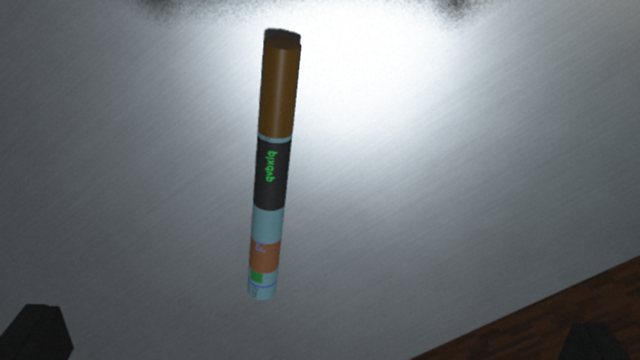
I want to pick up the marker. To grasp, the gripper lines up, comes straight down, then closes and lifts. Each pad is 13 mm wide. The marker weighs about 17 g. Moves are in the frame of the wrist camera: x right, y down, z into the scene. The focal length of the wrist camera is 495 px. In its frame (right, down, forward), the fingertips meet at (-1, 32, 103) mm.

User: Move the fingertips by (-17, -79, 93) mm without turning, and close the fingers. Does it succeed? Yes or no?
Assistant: No

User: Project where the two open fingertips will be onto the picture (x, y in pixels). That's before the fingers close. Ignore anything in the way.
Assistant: (145, 58) and (405, 66)
